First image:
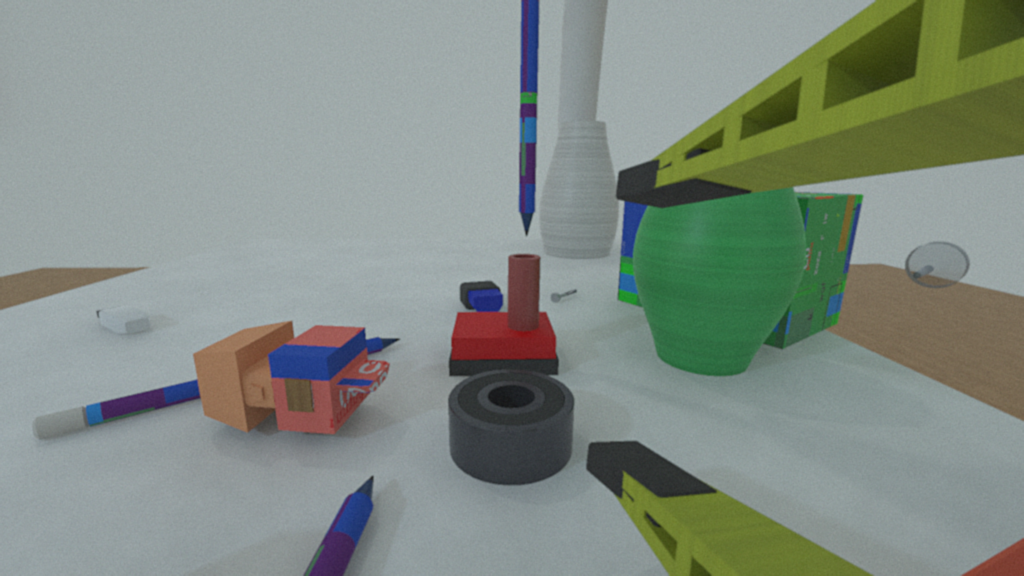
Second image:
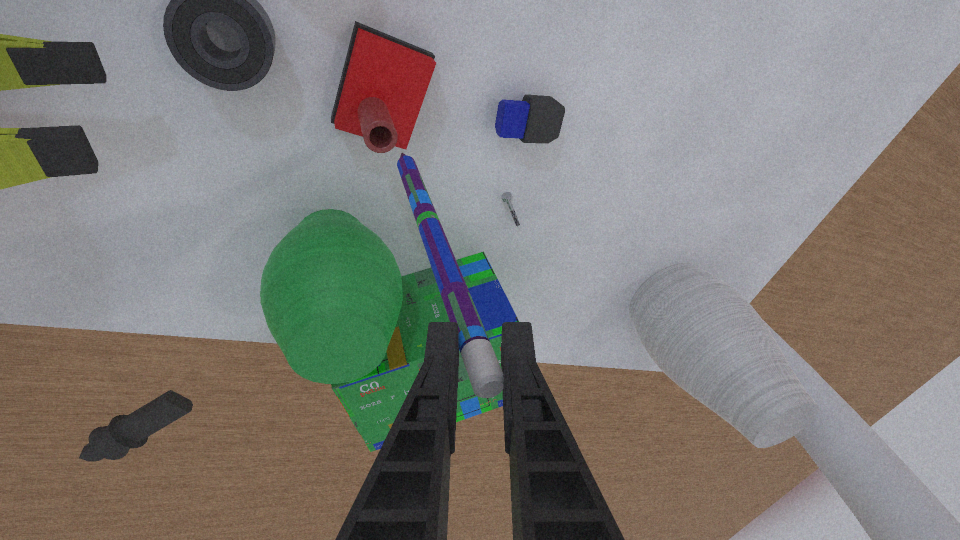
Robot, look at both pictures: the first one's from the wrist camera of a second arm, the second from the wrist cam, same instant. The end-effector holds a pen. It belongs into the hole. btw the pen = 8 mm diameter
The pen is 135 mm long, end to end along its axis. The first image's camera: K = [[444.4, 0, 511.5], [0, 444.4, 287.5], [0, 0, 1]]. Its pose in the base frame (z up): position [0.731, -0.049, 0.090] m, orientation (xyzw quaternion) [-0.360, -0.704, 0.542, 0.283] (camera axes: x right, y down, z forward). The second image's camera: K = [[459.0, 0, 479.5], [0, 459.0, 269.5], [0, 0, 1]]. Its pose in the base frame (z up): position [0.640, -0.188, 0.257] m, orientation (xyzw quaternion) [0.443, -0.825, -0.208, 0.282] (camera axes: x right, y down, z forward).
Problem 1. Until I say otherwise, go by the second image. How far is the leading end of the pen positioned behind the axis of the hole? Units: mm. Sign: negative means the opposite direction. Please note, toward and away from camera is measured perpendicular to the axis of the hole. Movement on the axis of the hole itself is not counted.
6.8
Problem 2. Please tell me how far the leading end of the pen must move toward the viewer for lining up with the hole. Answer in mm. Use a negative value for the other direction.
6.8
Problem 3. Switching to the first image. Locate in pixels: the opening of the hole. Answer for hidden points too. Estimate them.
(524, 256)
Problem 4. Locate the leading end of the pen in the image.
(526, 236)
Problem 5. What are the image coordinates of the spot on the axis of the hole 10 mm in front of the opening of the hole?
(524, 234)
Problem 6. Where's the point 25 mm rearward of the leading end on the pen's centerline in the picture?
(527, 182)
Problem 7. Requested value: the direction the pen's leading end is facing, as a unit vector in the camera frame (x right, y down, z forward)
[-0.01, 0.97, 0.25]
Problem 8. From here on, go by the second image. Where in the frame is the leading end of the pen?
(402, 153)
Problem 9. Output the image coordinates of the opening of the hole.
(380, 137)
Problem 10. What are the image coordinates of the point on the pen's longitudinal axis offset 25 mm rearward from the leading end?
(411, 178)
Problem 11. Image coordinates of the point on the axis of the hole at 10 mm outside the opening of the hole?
(383, 146)
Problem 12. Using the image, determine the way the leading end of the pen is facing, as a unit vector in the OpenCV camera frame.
[-0.28, -0.59, 0.75]
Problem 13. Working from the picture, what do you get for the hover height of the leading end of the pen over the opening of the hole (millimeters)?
7.9 mm
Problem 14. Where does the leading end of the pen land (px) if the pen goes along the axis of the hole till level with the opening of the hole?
(399, 146)
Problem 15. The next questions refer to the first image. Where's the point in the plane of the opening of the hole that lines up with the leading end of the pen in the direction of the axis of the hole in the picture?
(526, 252)
